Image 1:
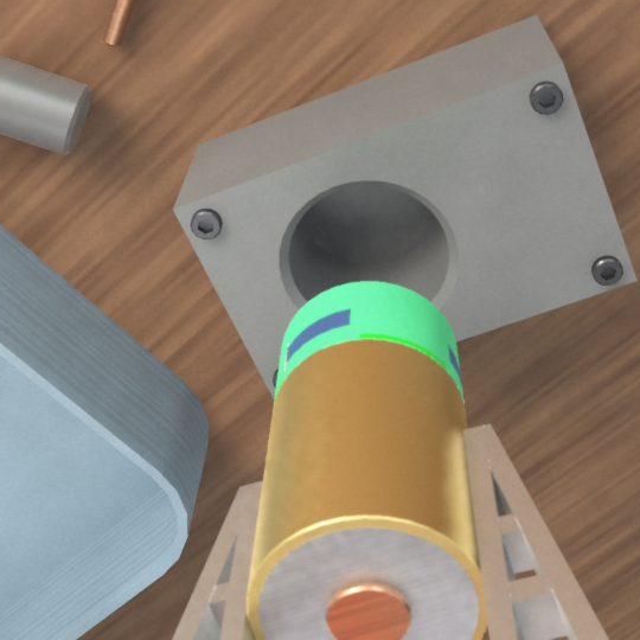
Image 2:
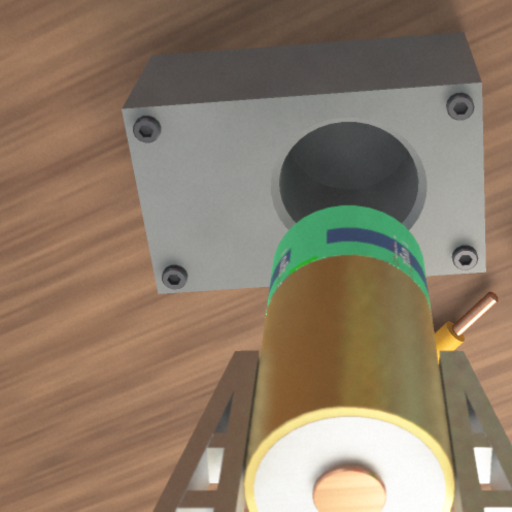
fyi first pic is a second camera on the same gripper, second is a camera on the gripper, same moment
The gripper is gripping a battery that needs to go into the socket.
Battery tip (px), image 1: (369, 356)
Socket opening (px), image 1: (369, 262)
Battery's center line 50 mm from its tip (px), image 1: (368, 552)
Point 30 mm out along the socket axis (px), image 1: (368, 337)
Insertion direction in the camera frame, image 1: [0.00, -0.41, 0.91]
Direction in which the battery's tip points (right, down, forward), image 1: [0.00, -0.42, 0.91]
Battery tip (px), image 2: (348, 271)
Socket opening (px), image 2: (348, 188)
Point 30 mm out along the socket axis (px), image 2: (348, 254)
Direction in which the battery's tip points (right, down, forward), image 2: [0.00, -0.40, 0.91]
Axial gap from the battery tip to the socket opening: 36.8 mm
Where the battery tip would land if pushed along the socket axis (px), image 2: (348, 188)
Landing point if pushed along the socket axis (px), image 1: (369, 262)

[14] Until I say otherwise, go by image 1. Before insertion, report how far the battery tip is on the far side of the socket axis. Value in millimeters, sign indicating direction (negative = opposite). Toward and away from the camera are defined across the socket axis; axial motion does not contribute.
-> 0.0
